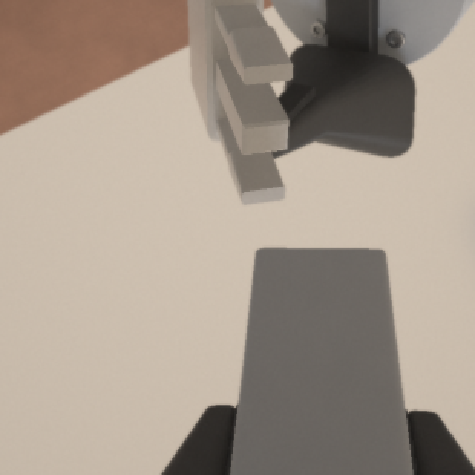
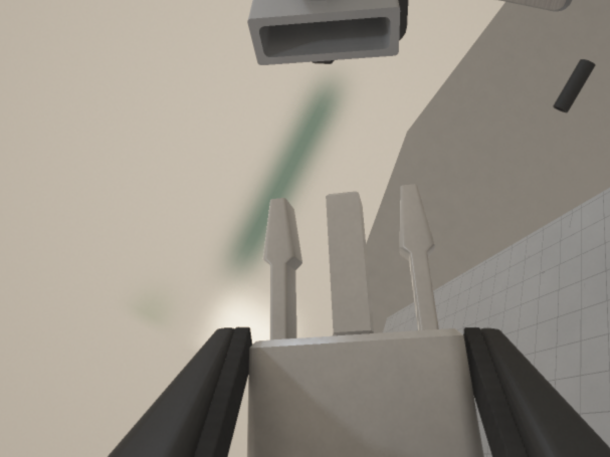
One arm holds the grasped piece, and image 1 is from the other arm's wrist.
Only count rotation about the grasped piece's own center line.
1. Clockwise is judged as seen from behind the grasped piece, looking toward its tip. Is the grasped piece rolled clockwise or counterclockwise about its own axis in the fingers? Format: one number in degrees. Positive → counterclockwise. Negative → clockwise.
6

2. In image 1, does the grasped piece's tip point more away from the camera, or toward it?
Toward

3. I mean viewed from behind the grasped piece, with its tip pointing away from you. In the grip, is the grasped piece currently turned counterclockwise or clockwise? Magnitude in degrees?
6° counterclockwise

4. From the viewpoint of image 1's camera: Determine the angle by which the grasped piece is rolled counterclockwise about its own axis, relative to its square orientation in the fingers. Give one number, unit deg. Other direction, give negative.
-6
